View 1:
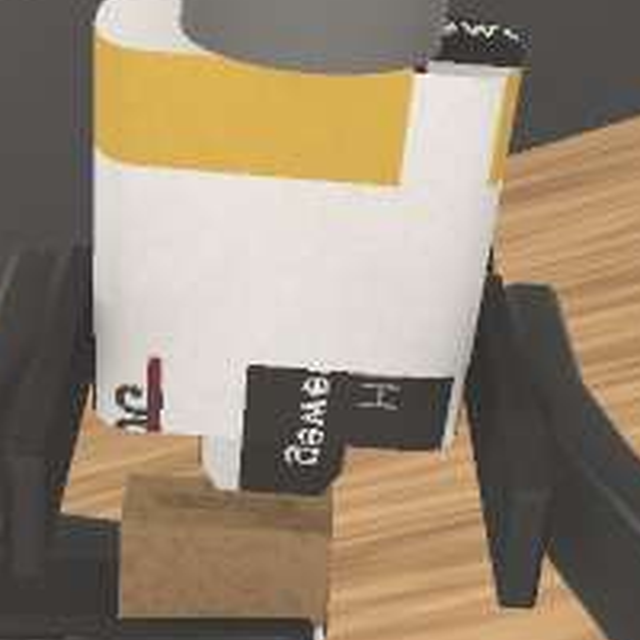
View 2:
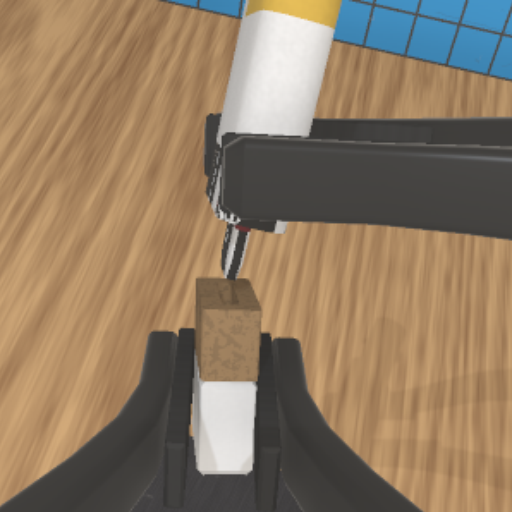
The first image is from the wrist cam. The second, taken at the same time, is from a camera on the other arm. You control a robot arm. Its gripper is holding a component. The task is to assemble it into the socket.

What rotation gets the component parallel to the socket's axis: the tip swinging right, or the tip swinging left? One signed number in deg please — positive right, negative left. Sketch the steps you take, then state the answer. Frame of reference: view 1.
Tip at [268, 486]
30 mm back along its center line: [297, 181]
If it were straight, that would be at [293, 150]
The difference has a component of 5.0 px right
At about 13.33 px/mm, that's 5.0 / 13.33 = 0.4 mm
Its back end leans asin(0.4 / 30) = 1° that way, so its tip points left
Answer: 1
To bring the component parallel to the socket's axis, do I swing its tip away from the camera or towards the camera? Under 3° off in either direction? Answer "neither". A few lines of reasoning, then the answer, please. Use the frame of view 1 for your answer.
If it were straight, the component would be seen about 59° from end-on
It's seen about 49° from end-on
Its back end leans 59 - 49 = 10° towards the camera, so its tip points away from the camera
Answer: towards
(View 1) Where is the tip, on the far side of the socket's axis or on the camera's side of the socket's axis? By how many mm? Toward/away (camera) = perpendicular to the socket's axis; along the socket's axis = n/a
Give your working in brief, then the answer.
View 1: tip at [268, 486], socket at [228, 503]
View 2: tip at [228, 272], socket at [227, 292]
Let g be the gap along the axis, d the offset away from view 1's camera, and s the offset to the right in view 1
s ≈ 3.3 mm
In view 1 it looks 1.6 mm out along the axis: 0.85 g + 0.53 d - 0.01 s = 1.6
In view 2 it looks 0.0 mm across the axis (right is positive): -1.0 d - 0.09 s = 0.0
Solving: g = 2.1 mm, d = -0.3 mm
Answer: 0.3 mm to the camera's side
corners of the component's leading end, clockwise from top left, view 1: [214, 476], [323, 484], [323, 497], [213, 489]
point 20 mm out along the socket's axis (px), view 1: [241, 290]
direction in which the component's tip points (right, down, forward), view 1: [-0.08, 0.78, 0.63]
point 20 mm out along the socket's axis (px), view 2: [233, 141]
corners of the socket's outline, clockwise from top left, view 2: [215, 282], [232, 282], [239, 304], [221, 304]
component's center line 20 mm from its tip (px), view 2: [261, 126]
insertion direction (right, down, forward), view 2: [-0.06, 0.92, 0.38]
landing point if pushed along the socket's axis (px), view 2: [227, 287]
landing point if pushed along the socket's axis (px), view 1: [267, 507]
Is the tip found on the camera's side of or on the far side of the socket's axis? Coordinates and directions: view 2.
far side
